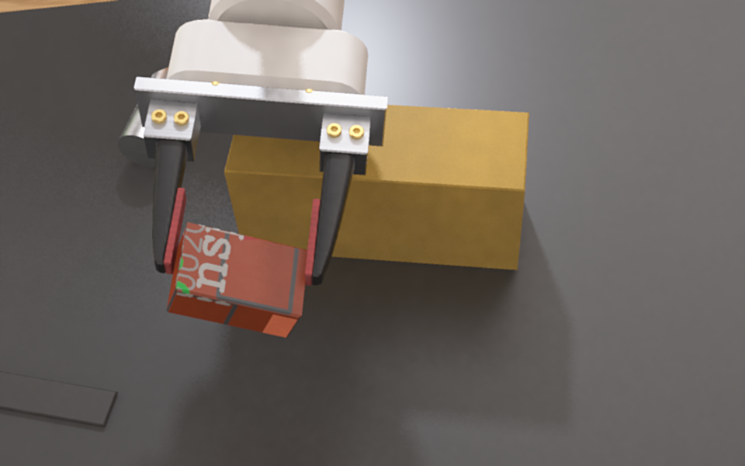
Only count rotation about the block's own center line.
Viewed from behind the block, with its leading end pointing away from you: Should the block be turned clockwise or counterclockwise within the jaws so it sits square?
clockwise

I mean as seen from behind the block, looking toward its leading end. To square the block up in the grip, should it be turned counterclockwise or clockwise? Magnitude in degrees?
17° clockwise

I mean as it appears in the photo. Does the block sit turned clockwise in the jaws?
yes

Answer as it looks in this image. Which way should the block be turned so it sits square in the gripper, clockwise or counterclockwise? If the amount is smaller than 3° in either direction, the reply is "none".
counterclockwise
